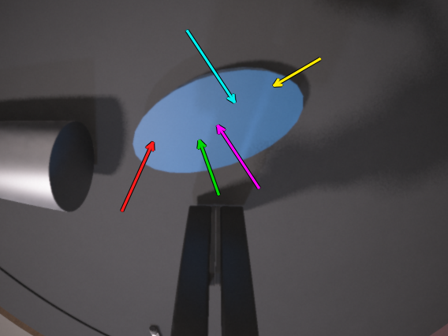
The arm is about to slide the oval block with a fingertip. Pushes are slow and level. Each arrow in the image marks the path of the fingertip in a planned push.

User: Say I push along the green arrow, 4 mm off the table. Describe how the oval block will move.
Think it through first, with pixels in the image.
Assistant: The push goes from [218, 194] to [199, 141].
In the image, it goes mostly up.
The center of mass is at [215, 119].
The push's line passes left of the center of mass.
Pushing up, left of the center of mass, turns it clockwise.
Answer: It slides, and turns clockwise by about 20° (seen from above).
